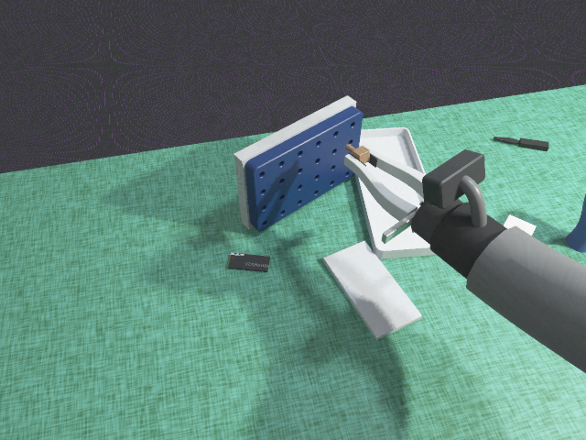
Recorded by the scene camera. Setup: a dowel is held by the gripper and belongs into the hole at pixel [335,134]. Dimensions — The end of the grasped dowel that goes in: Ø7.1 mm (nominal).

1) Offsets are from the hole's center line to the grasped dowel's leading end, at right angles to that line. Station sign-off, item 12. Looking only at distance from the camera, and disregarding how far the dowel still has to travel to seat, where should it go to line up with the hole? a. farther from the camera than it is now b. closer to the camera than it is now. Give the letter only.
a
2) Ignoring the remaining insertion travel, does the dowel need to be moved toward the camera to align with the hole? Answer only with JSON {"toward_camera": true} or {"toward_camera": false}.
{"toward_camera": false}
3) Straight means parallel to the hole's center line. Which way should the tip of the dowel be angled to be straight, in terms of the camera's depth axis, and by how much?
Toward the camera, 10.8°
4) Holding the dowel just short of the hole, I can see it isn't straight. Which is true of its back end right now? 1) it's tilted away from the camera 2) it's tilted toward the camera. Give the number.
2
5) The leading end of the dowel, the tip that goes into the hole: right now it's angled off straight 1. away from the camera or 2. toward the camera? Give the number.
1
